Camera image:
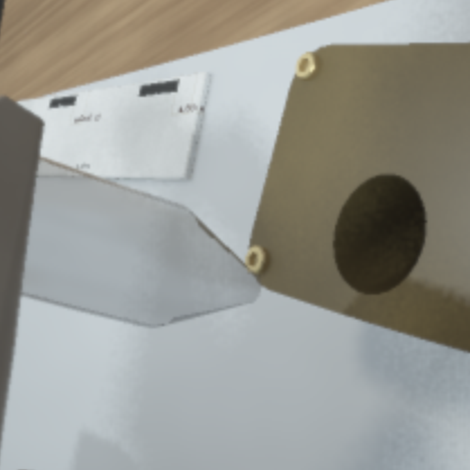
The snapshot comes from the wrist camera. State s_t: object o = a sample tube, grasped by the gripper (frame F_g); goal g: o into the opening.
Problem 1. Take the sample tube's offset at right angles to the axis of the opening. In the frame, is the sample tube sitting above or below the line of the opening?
Below
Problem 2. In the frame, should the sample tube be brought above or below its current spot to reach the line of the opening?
Above
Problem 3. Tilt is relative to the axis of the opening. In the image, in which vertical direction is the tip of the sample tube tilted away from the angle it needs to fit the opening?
Down
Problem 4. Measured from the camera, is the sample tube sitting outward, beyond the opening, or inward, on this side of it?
Outward
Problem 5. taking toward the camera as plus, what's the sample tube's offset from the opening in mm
-10.9 mm
